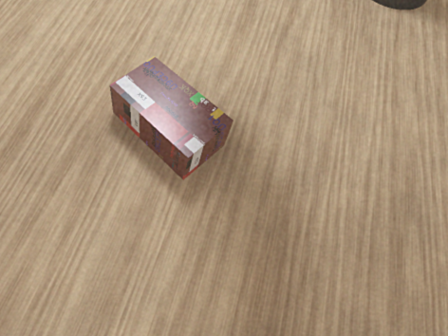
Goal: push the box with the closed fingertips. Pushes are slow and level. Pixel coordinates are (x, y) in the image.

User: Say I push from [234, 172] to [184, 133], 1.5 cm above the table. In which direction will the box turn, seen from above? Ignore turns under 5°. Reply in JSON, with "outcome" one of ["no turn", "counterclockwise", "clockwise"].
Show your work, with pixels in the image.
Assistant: In the image, it goes mostly left.
The center of mass is at [168, 116]. Projected to the push's height, it's at [167, 120].
The push's line passes through the center of mass.
Pushing left, through the center of mass, slides it with almost no turn.
Answer: {"outcome": "no turn"}
